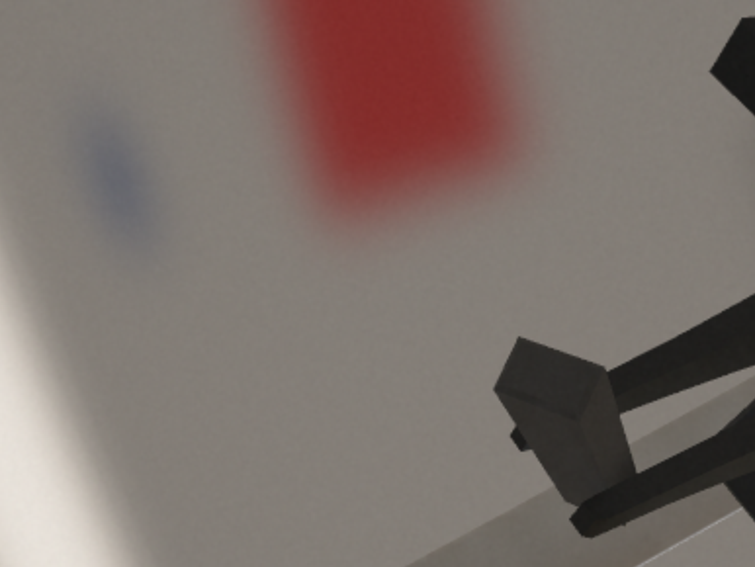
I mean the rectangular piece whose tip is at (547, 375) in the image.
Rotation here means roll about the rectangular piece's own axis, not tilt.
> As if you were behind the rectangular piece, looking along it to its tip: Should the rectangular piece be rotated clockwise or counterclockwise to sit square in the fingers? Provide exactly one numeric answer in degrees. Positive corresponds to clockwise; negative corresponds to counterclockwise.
-31

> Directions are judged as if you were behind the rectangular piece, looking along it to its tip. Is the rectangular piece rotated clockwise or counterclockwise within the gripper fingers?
clockwise

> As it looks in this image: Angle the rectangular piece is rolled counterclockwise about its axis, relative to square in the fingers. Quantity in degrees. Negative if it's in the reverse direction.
+31

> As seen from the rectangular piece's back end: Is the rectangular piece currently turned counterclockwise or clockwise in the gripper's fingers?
clockwise
